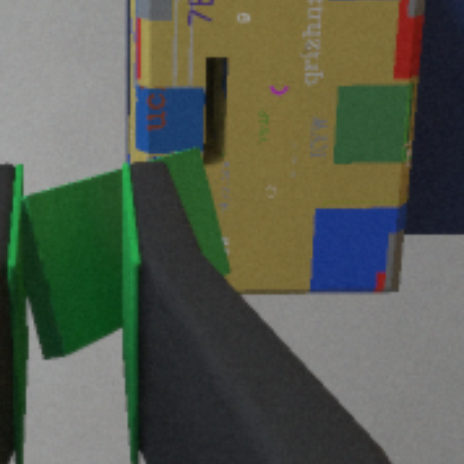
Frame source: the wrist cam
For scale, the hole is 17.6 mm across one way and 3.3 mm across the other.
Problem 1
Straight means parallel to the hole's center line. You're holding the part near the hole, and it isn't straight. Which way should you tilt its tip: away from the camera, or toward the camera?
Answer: toward
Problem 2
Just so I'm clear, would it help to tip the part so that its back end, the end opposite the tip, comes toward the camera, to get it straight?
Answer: No
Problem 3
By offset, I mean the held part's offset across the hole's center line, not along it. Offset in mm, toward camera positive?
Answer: -2.2 mm
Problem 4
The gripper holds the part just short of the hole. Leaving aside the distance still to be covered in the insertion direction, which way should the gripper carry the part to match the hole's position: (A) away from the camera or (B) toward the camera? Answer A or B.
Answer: B
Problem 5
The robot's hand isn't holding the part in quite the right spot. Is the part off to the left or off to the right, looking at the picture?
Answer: It's off to the left.
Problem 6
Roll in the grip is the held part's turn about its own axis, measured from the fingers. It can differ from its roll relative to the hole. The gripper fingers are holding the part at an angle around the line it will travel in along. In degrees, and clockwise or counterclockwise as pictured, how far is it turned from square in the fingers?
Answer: 15 degrees, counterclockwise
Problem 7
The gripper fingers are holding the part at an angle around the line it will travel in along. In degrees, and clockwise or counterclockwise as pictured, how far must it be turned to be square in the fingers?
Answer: 15 degrees, clockwise
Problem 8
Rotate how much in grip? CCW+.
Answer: -15°
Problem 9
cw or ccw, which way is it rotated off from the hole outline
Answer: ccw
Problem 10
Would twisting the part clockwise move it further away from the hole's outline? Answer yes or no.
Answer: No
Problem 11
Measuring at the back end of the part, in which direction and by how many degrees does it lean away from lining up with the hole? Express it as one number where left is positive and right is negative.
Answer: +24°
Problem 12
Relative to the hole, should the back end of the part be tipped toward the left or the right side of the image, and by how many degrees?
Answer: Toward the right side, 24 degrees
